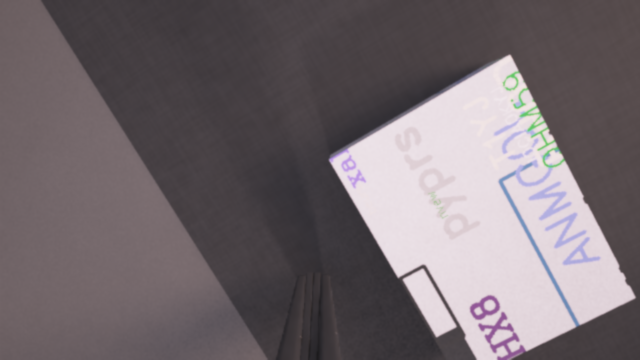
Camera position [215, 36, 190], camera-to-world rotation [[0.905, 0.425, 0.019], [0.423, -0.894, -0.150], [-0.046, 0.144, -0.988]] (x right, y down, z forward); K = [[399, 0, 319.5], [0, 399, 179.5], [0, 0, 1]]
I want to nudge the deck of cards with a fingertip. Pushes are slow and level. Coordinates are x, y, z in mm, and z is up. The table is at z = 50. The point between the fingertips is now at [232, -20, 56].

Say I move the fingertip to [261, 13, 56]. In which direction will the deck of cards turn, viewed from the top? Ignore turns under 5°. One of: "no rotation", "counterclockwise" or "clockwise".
no rotation

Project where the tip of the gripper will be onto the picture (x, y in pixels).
[431, 239]

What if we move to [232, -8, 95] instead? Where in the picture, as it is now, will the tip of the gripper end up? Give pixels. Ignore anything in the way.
[324, 310]

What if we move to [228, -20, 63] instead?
[303, 290]
